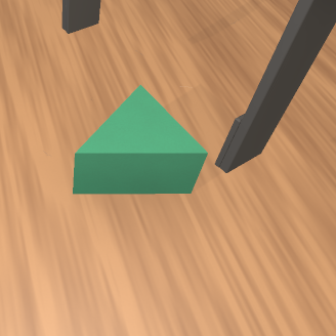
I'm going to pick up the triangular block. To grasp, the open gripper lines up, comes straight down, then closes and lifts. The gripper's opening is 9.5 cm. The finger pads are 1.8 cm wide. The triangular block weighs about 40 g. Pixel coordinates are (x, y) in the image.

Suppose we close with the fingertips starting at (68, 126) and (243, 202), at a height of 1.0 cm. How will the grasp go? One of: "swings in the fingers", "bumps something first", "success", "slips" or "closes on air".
success
